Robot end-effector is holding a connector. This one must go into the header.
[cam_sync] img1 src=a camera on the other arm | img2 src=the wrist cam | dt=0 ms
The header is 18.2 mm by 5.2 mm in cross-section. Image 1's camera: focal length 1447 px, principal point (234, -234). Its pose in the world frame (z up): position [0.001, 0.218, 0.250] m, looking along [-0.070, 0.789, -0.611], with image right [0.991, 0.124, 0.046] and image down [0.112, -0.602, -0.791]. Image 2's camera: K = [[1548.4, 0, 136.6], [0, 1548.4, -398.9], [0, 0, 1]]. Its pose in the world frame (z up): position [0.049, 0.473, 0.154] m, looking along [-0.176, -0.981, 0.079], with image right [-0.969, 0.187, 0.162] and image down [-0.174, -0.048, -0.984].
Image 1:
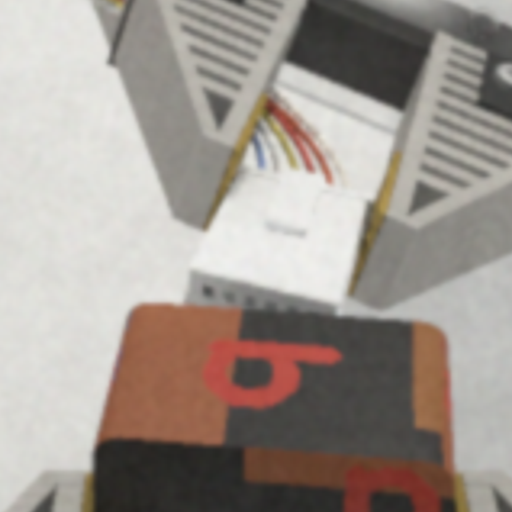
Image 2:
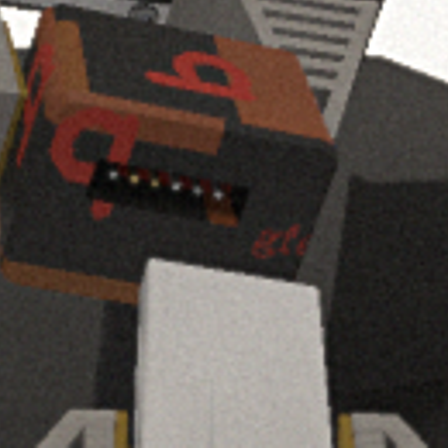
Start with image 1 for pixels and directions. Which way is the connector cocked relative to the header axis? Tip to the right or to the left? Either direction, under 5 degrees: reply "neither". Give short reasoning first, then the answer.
Tip at (260, 304)
20 mm back along its center line: (289, 229)
If it were straight, that would be at (273, 199)
The difference has a component of 18.8 px to the right
At about 7.75 px/mm, that's 18.8 / 7.75 = 2.4 mm
Its rear end leans asin(2.4 / 20) = 7° that way, so its tip points to the left
Final answer: left
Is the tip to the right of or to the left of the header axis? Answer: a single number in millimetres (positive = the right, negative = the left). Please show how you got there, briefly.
Tip at (260, 304), header at (296, 381)
Gap along the axis ≈ 12.9 mm
Pushed straight in, it lands at (250, 385)
Its miss has a component of 45.9 px to the left
Scale that way ≈ 9.33 px/mm
Offset = 45.9 / 9.33 = 4.9 mm
Final answer: -4.9
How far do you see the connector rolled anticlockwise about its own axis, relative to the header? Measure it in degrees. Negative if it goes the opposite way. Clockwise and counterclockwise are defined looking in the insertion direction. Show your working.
Across its tip, its midline runs from (185, 286) to (336, 323)
Matched to the header, that would run from (185, 294) to (337, 315)
So it's rolled about 6° anticlockwise
Final answer: 6
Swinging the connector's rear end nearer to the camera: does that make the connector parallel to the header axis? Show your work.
Tip at (260, 304)
20 mm back along its center line: (289, 229)
If it were straight, that would be at (273, 199)
The difference has a component of 25.3 px further from the camera
At about 6.48 px/mm, that's 25.3 / 6.48 = 3.9 mm
Its rear end leans asin(3.9 / 20) = 11° that way, so its tip points nearer to the camera
Final answer: yes
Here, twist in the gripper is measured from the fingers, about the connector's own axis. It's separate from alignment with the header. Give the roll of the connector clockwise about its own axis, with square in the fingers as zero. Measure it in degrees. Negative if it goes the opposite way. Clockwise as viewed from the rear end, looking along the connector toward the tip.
12
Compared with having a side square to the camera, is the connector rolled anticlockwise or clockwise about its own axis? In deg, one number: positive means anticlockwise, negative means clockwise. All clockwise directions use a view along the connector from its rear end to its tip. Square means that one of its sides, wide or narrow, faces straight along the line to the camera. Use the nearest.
-11
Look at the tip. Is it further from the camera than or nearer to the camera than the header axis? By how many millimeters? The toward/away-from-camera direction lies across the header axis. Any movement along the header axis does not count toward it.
1.5 mm further
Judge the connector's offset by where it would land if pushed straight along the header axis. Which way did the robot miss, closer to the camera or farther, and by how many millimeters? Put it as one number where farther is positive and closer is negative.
+1.5 mm
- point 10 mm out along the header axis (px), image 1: (302, 317)
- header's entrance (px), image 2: (168, 193)
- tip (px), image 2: (228, 288)
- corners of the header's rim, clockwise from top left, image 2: (96, 158), (251, 187), (237, 227), (83, 198)
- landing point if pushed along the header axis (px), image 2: (207, 209)
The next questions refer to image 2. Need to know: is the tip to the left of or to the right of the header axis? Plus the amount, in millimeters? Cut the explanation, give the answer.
3.8 mm right
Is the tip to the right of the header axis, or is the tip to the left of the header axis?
right
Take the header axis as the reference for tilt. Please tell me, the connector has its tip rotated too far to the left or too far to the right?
Too far to the right.
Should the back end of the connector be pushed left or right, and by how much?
Right, 11°
